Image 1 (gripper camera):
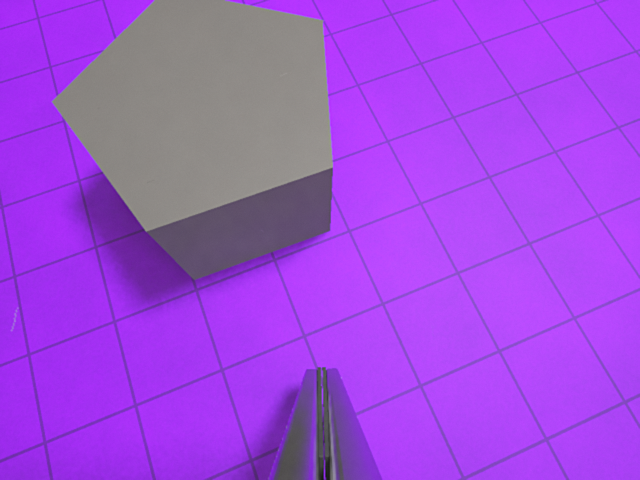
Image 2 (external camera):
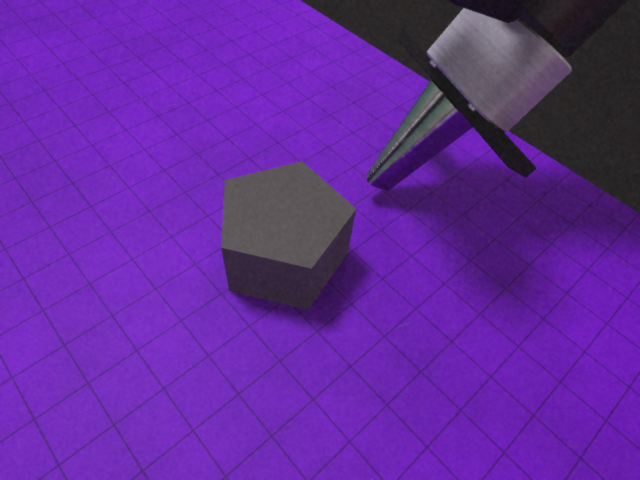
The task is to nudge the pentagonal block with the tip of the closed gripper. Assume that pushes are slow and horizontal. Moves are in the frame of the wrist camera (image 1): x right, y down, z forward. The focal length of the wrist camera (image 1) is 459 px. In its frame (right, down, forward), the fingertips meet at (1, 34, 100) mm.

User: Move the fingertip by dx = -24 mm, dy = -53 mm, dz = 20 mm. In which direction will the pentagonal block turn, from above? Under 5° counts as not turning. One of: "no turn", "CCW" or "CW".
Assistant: no turn

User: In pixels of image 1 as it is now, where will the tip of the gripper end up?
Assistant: (231, 166)

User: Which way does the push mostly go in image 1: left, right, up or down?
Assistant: up

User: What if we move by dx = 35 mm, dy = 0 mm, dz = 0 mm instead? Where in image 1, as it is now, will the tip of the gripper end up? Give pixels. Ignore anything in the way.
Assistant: (485, 398)

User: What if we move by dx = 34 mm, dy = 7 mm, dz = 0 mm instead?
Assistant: (478, 429)
